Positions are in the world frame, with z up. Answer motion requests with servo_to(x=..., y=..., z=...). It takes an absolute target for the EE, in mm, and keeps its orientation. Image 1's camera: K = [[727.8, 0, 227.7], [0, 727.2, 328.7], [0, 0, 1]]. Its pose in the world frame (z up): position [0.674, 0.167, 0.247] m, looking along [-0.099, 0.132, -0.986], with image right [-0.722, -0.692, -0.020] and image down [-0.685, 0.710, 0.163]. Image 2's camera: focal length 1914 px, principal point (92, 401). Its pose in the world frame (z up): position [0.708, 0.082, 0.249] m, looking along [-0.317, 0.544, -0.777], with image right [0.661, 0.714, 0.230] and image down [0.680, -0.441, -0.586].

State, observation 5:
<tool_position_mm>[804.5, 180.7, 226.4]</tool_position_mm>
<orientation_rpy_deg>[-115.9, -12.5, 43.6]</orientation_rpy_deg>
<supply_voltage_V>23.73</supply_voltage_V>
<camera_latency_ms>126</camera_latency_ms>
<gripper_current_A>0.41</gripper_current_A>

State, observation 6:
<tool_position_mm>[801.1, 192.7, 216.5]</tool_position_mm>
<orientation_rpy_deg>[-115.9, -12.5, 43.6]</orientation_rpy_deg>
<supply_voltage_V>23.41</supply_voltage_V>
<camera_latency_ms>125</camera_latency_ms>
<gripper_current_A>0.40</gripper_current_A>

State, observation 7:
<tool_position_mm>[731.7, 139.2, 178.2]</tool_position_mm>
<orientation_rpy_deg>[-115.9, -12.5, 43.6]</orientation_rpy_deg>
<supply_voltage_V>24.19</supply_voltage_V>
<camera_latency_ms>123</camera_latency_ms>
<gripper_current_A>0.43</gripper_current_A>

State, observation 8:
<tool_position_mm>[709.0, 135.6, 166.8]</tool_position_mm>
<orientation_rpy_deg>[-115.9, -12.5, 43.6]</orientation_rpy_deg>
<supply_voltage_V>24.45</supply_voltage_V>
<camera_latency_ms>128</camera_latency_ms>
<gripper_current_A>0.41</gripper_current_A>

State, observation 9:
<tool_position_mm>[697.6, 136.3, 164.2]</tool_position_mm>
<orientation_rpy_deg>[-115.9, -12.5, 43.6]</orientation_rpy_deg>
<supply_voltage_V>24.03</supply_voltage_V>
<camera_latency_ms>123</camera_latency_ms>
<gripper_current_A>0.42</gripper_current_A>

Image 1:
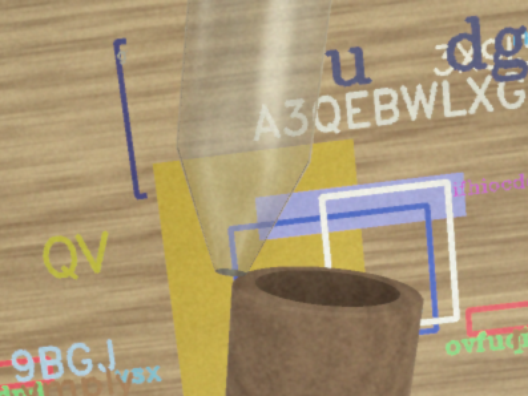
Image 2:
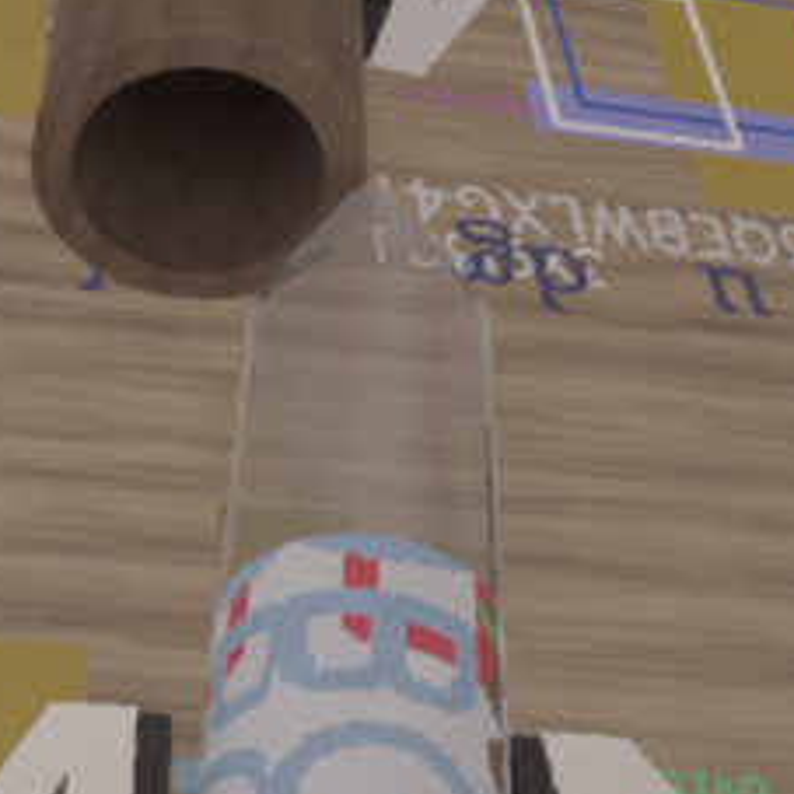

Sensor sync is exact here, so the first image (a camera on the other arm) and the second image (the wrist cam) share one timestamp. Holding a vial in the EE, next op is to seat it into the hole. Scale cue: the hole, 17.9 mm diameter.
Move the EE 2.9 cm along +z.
servo_to(x=697.6, y=136.3, z=193.2)

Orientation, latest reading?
[-115.9, -12.5, 43.6]
